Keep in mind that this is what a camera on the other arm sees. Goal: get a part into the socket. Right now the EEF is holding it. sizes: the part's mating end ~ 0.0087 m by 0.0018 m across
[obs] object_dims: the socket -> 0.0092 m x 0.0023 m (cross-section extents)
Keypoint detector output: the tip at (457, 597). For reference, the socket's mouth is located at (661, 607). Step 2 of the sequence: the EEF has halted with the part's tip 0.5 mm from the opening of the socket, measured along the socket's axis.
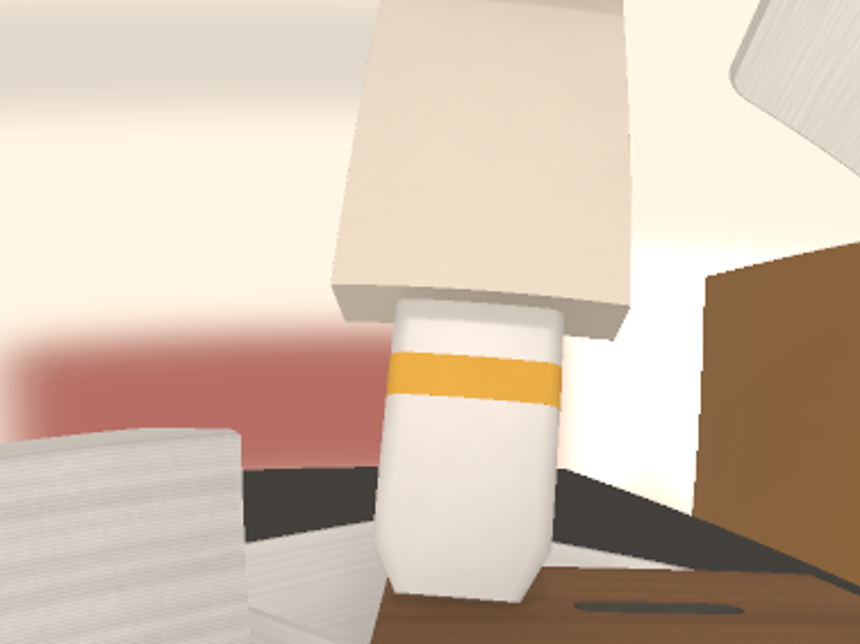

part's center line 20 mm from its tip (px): (486, 229)
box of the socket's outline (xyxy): [570, 601, 751, 614]
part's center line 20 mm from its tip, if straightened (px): (461, 185)
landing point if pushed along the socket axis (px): (457, 607)
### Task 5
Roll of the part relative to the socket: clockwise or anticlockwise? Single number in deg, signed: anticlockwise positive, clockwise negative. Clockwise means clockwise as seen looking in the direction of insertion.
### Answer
-4
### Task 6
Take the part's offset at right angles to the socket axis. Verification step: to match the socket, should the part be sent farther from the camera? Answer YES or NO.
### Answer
YES
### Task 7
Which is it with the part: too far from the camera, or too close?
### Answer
Too close to the camera, 2.3 mm.
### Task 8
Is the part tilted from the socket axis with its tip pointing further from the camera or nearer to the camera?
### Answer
nearer
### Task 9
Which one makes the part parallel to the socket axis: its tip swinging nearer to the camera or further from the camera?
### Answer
further
